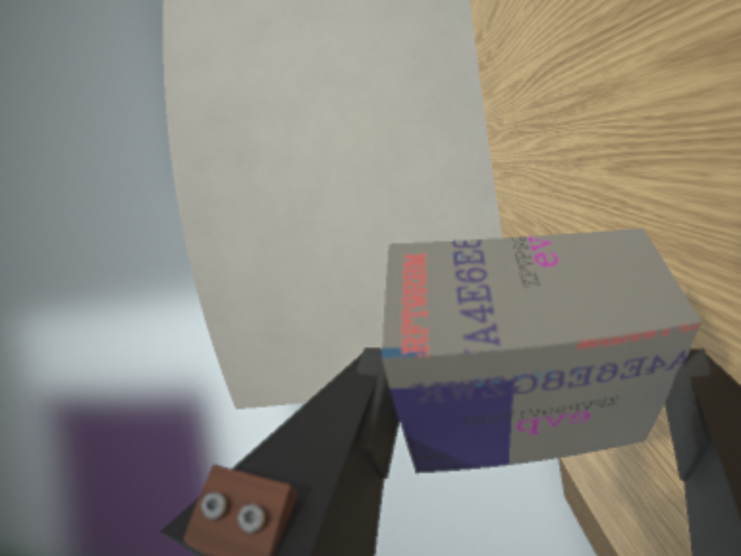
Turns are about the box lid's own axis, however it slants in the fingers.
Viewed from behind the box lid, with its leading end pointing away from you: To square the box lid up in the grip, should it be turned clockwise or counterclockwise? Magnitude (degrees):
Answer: Counterclockwise, 4°
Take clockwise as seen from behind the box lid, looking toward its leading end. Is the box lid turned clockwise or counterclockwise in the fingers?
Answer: Clockwise
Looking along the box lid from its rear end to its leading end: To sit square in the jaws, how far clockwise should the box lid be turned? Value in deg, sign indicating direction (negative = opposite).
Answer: -4
